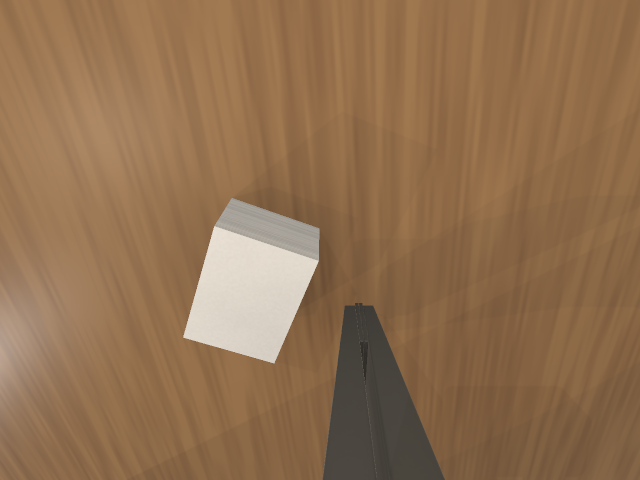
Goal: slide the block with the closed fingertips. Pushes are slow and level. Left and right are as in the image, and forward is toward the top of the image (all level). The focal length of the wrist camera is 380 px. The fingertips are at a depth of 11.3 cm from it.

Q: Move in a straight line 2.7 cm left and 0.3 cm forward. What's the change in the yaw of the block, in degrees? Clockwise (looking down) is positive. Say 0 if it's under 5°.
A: 28
